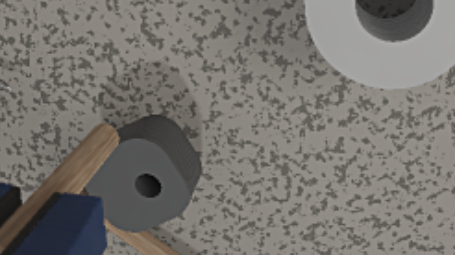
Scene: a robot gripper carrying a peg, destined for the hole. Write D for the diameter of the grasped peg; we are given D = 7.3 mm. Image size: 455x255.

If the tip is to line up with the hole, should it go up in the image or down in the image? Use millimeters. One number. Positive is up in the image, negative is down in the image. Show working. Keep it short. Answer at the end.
Tip at (105, 136), hole at (148, 186)
Gap along the axis ≈ 16.4 mm
Pushed straight in, it lands at (123, 115)
Its miss has a component of 69.2 px up in the image
Scale that way ≈ 3.29 px/mm
Offset = 69.2 / 3.29 = 21.0 mm
Answer: -21.0
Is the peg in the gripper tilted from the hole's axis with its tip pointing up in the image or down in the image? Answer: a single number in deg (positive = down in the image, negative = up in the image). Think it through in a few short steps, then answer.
Tip at (105, 136)
30 mm back along its center line: (63, 185)
If it were straight, that would be at (63, 185)
The difference has a component of 0.0 px up in the image
At about 4.17 px/mm, that's 0.0 / 4.17 = 0.0 mm
Its tail end leans asin(0.0 / 30) = 0° that way
Answer: 0
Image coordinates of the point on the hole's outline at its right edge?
(161, 187)
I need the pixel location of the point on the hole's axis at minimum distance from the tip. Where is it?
(132, 212)
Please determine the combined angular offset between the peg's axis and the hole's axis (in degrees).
0
